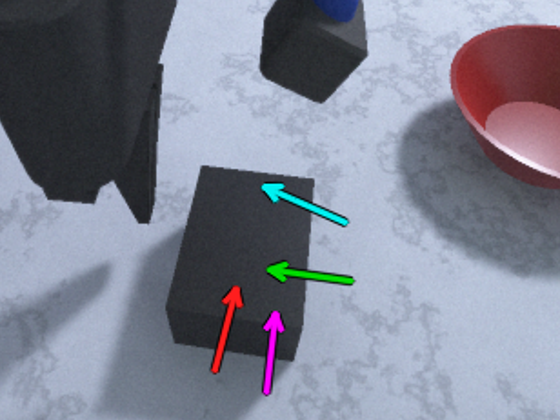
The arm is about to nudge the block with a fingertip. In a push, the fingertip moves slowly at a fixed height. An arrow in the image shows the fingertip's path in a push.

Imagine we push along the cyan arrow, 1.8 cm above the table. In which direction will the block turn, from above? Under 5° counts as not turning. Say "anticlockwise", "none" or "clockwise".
anticlockwise

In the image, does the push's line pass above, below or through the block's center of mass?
Above it

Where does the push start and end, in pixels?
From (345, 222) to (265, 187)
